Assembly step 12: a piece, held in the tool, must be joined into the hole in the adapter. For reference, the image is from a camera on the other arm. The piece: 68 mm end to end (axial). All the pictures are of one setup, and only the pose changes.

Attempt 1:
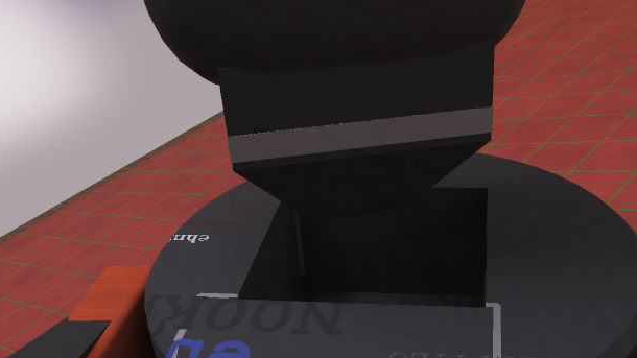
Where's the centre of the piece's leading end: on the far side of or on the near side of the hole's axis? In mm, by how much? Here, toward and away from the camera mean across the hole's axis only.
Far side, 0.6 mm

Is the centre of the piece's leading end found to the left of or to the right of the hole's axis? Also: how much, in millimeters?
Left, 2.6 mm

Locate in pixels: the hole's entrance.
(374, 238)

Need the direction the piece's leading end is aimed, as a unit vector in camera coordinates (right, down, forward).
[0.04, 0.82, 0.56]

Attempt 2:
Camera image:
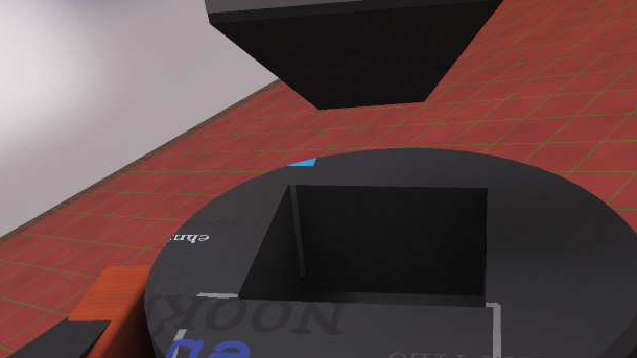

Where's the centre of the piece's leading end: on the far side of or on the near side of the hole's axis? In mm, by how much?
Near side, 2.1 mm

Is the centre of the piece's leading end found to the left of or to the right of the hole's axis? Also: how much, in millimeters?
Right, 0.9 mm

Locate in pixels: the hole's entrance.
(374, 238)

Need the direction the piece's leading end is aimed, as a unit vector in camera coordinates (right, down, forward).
[0.09, 0.87, 0.49]

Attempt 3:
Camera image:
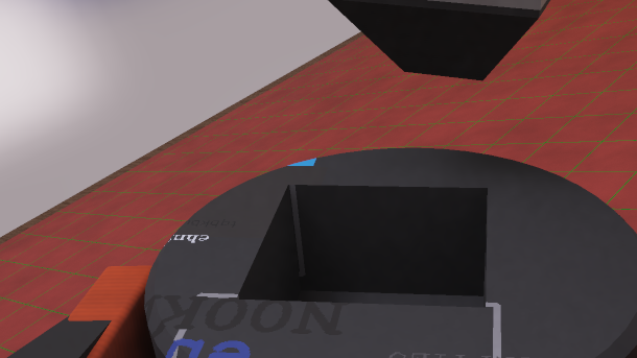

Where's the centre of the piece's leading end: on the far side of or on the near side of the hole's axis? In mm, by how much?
Far side, 24.8 mm

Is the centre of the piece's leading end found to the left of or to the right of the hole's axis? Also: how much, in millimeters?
Right, 11.6 mm

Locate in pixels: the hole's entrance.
(374, 238)

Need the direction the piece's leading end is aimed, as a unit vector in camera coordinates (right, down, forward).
[0.00, 0.83, 0.56]

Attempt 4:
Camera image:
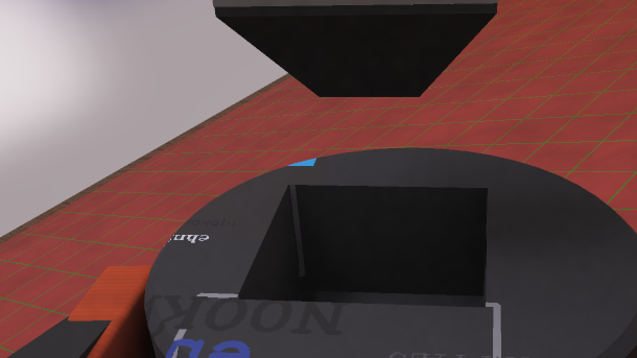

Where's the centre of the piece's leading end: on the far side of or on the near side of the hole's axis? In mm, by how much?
Far side, 2.4 mm

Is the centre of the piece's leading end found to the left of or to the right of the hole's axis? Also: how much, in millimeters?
Right, 1.1 mm

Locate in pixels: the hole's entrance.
(374, 238)

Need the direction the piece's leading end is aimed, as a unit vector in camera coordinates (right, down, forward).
[0.04, 0.82, 0.56]

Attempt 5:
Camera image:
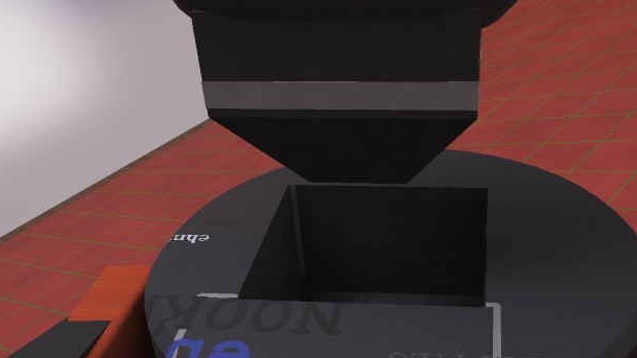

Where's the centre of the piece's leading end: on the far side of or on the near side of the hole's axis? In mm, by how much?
Near side, 0.3 mm

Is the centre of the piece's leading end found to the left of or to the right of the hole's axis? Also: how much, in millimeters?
Left, 0.7 mm

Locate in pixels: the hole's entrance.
(374, 238)

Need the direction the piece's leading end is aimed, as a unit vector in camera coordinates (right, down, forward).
[0.04, 0.82, 0.56]
